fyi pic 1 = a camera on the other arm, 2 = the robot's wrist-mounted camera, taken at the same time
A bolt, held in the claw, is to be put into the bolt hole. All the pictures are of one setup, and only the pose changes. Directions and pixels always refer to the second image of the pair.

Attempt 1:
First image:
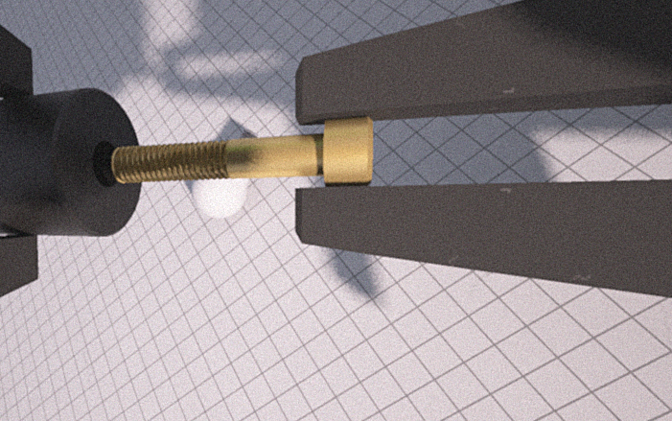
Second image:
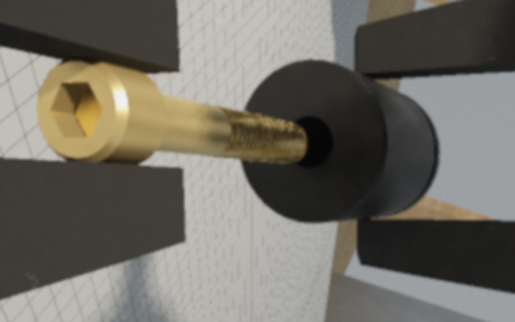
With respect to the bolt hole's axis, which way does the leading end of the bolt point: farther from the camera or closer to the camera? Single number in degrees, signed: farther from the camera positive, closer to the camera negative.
1

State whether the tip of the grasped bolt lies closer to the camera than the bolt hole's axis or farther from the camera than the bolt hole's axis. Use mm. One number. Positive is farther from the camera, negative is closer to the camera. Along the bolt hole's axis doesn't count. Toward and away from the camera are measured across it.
2.3

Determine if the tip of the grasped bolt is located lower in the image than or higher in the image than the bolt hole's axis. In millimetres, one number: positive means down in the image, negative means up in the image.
0.5

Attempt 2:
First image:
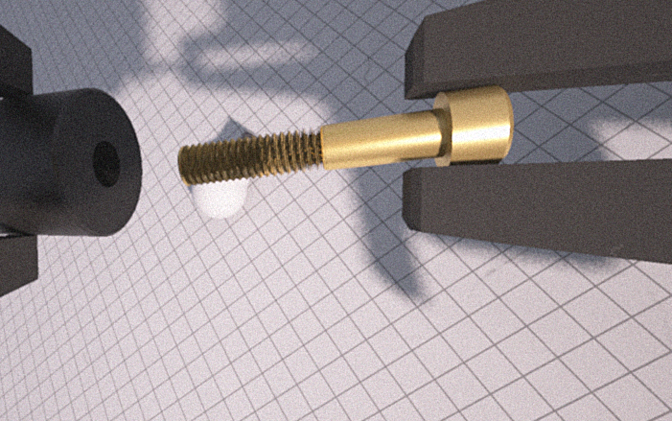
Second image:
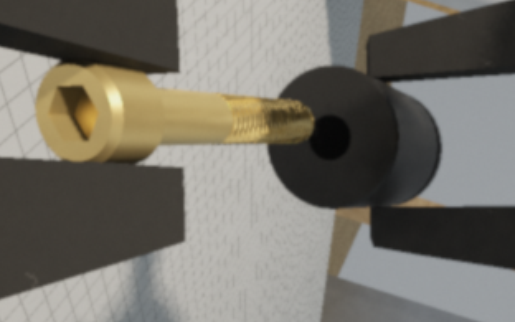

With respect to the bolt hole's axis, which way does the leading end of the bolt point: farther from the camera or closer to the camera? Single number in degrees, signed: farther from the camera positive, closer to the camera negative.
-1

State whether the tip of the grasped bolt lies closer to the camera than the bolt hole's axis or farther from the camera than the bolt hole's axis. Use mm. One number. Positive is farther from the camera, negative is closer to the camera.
-0.7

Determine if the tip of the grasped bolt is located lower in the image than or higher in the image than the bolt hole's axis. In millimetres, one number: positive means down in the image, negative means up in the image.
-1.0
